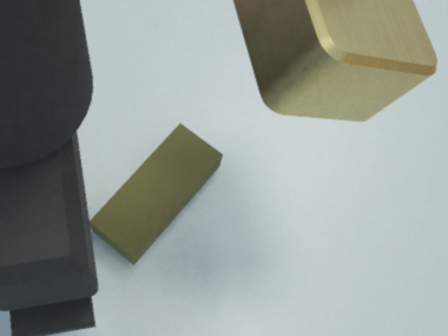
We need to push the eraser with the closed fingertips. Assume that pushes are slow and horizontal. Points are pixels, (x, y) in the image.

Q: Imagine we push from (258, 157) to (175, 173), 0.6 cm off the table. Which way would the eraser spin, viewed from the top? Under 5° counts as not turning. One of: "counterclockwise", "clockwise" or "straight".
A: counterclockwise
